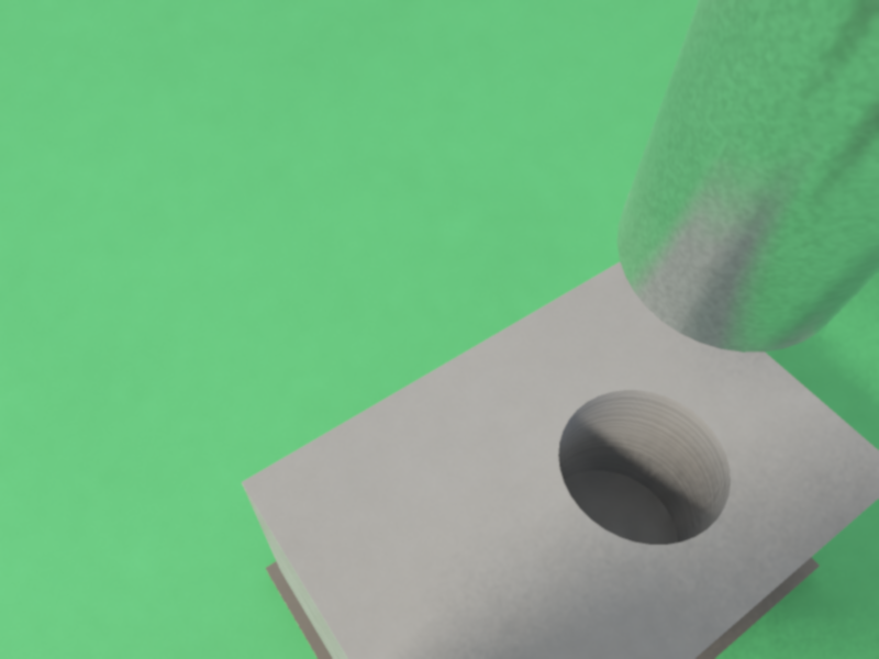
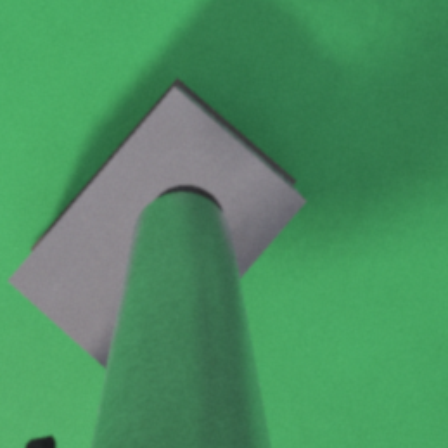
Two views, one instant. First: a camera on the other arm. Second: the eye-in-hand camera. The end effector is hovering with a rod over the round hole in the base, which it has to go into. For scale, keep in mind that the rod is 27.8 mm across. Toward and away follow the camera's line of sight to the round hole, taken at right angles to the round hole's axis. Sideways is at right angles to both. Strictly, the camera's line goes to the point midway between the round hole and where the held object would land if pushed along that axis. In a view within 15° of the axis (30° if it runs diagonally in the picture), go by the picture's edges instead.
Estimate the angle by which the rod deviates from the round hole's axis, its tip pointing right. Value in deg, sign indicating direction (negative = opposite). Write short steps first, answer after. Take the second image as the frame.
Tip at [181, 240]
50 mm back along its center line: [181, 348]
If it were straight, that would be at [175, 305]
The difference has a component of 5.7 px right
At about 5.08 px/mm, that's 5.7 / 5.08 = 1.1 mm
Its rear end leans asin(1.1 / 50) = 1° that way, so its tip points left
Final answer: -1
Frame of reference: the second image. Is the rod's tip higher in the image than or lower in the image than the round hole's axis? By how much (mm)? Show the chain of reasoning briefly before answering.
Tip at [181, 240], round hole at [185, 225]
Gap along the axis ≈ 45.0 mm
Pushed straight in, it lands at [185, 207]
Its miss has a component of 18.0 px toward the top of the picture
Scale that way ≈ 2.9 px/mm
Offset = 18.0 / 2.9 = 6.2 mm
Final answer: 6.2 mm higher
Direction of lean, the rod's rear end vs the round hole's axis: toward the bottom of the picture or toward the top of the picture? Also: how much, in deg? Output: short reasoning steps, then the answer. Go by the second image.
Tip at [181, 240]
50 mm back along its center line: [181, 348]
If it were straight, that would be at [175, 305]
The difference has a component of 44.4 px toward the bottom of the picture
At about 5.17 px/mm, that's 44.4 / 5.17 = 8.6 mm
Its rear end leans asin(8.6 / 50) = 10° that way, so its tip points toward the top of the picture
Final answer: 10° down
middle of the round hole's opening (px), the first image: [643, 462]
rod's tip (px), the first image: [731, 248]
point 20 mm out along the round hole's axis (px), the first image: [676, 399]
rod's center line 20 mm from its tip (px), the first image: [801, 138]
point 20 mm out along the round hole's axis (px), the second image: [184, 239]
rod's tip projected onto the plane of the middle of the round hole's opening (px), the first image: [645, 429]
